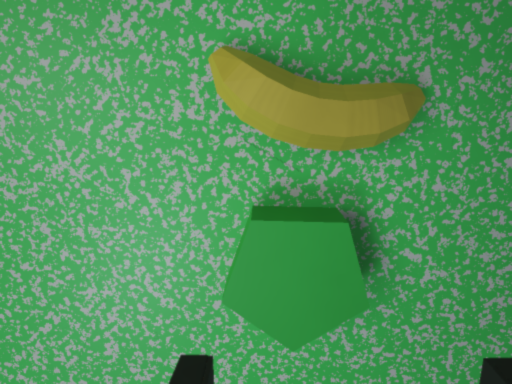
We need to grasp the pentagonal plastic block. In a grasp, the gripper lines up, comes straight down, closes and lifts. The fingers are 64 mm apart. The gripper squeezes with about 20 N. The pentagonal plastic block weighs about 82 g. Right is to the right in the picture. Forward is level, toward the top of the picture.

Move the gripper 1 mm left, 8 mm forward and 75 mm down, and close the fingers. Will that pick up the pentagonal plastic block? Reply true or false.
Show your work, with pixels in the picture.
Open fingertips: (233, 238) and (377, 238)
Their height above the table: 34 mm
Way in: clear.
Between the pads: nothing. They close 8 mm short of it.
Answer: false

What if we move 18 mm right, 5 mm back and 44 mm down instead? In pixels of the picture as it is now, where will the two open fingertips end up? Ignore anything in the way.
(280, 302) and (455, 303)

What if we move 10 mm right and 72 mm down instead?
(257, 257) and (403, 257)

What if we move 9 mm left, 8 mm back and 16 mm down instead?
(192, 360) and (411, 362)
